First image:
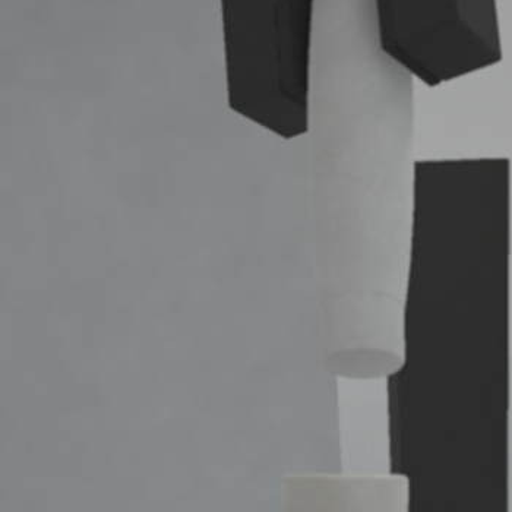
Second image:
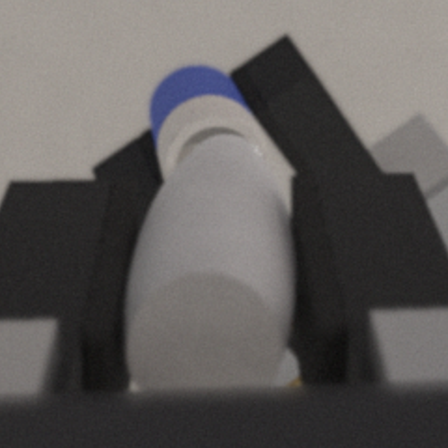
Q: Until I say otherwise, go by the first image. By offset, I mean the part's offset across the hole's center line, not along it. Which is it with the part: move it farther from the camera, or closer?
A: Move it closer to the camera, 3.4 mm.

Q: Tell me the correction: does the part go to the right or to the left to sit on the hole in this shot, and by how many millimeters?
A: To the left, 1.7 millimeters

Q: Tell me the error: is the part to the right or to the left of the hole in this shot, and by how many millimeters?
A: To the right, 1.7 millimeters

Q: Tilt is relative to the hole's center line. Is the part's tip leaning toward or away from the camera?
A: It's leaning toward the camera.

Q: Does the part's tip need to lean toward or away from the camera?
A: It needs to lean away from the camera.
